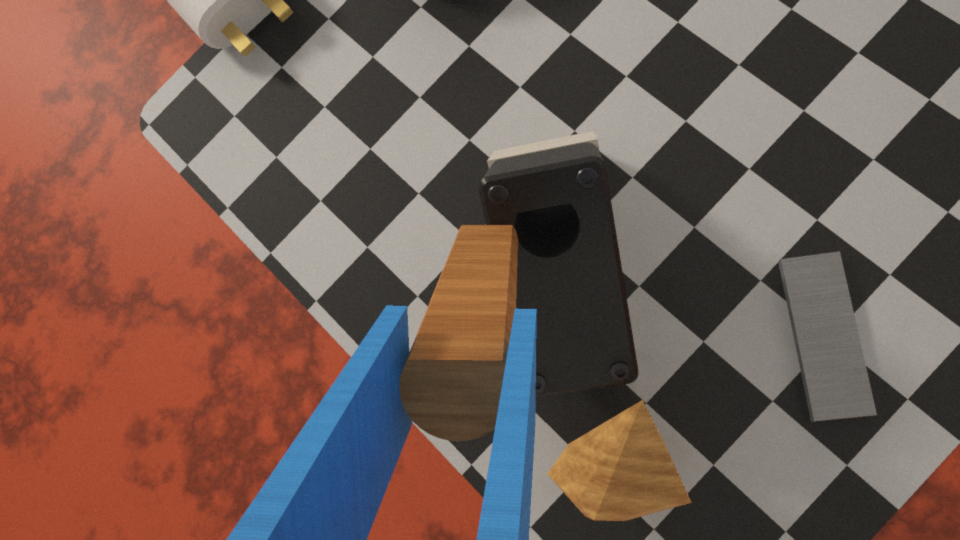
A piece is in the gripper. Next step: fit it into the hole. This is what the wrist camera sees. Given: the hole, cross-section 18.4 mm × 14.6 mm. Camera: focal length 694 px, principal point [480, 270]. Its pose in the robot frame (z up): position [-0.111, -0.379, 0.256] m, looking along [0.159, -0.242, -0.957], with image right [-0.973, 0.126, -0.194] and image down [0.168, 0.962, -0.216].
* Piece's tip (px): [487, 242]
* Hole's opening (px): [547, 226]
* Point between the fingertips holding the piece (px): [462, 365]
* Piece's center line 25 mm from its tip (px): [482, 266]
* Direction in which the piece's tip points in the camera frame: [0.06, -0.28, 0.96]
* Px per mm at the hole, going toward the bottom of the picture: 3.4
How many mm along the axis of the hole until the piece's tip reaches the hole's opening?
Unclear from nearly end-on: about 0 to 8 mm. A side view would settle it.
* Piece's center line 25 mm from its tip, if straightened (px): [477, 266]
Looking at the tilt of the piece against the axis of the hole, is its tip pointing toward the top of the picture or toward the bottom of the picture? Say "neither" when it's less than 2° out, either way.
neither
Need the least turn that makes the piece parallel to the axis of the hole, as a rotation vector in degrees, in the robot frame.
[0, 2, -1]
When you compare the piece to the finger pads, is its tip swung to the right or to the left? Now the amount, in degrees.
3° left
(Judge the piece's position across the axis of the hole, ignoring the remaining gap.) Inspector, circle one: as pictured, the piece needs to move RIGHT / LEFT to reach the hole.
Right
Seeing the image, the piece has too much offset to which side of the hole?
The left
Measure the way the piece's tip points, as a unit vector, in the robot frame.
[0.05, -0.49, -0.87]
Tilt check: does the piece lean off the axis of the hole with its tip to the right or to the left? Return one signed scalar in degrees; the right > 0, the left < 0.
-3
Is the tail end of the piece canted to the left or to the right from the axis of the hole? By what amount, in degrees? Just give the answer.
3° right
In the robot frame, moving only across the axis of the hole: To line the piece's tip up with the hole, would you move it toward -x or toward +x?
-x
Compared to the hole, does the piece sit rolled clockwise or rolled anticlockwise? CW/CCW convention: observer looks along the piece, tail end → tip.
Clockwise
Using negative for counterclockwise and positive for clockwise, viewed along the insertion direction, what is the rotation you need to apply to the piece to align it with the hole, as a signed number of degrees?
-11°
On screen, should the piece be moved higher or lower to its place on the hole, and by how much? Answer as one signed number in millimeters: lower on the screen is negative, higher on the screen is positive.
+5 mm
